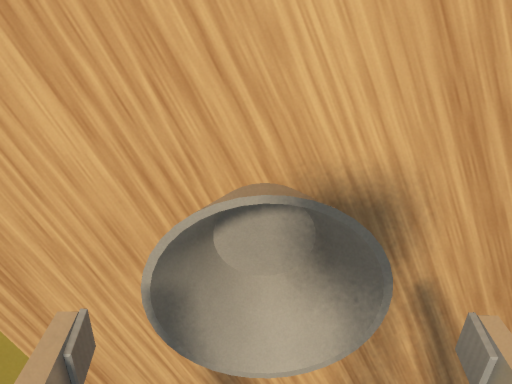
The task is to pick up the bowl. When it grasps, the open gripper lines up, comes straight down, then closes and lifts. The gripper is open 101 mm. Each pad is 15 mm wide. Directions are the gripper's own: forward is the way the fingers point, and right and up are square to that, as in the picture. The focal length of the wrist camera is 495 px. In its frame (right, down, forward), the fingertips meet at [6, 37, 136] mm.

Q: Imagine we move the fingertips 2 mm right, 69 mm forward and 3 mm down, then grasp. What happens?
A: It's held firmly, and lifts cleanly.

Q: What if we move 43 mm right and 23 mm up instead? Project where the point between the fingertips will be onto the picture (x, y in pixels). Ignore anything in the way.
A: [455, 268]
